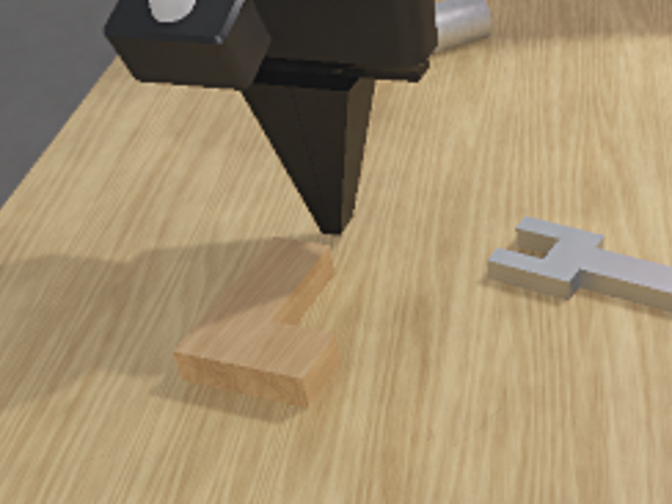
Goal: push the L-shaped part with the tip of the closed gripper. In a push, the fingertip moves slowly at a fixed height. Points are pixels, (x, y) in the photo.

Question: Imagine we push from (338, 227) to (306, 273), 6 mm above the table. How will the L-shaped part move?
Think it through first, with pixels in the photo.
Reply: In the photo, it goes mostly down.
The center of mass is at (266, 323).
The push's line passes through the center of mass.
Pushing down, through the center of mass, slides it with almost no turn.
Answer: It slides along with almost no turn.
